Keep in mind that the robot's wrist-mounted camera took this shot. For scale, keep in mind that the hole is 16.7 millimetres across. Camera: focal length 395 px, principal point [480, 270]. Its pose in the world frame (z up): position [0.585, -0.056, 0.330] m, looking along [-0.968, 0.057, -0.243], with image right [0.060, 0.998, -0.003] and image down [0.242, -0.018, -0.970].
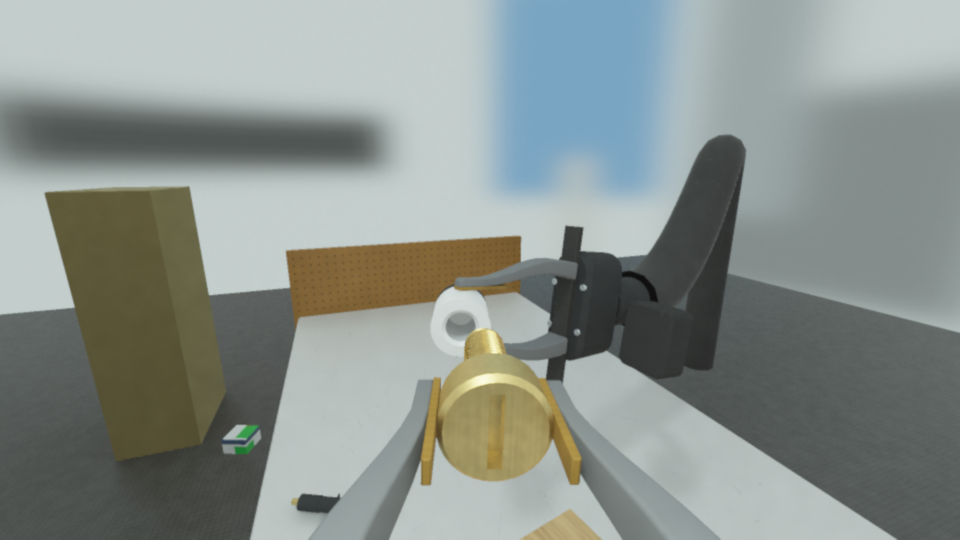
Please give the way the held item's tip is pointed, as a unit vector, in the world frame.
[-1.00, 0.02, -0.06]

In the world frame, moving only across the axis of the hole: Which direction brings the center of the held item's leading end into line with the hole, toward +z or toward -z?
-z

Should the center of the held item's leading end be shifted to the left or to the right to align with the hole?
Left

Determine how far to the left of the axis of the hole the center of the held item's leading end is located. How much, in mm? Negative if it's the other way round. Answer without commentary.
-10.1

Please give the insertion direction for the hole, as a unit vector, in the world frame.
[-1.00, 0.02, -0.06]

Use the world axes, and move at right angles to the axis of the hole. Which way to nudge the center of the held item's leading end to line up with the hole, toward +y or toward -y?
-y

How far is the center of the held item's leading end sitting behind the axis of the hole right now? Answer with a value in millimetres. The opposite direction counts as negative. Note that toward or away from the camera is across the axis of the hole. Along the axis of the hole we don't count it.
-11.5

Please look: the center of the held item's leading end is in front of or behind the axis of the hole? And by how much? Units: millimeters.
11.5 mm in front

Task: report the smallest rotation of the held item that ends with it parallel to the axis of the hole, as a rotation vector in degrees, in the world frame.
[0, 0, 0]
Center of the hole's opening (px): [460, 328]
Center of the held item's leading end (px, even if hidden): [483, 346]
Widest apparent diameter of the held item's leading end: 36 px
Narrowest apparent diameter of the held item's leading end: 34 px
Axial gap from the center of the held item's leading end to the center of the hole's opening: 56.9 mm
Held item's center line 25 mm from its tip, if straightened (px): [487, 373]
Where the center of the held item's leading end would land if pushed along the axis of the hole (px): [478, 306]
